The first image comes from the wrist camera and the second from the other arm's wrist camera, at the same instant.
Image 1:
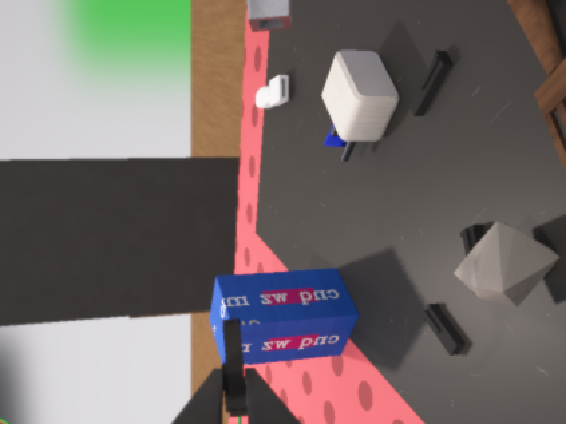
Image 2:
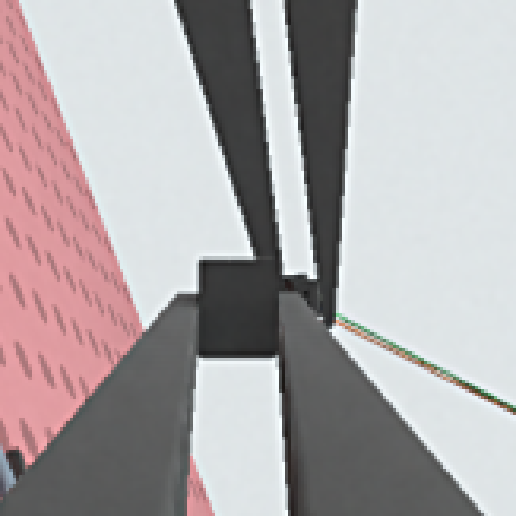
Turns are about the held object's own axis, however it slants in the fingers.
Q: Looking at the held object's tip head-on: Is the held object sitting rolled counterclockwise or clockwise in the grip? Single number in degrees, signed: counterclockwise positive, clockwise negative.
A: -1
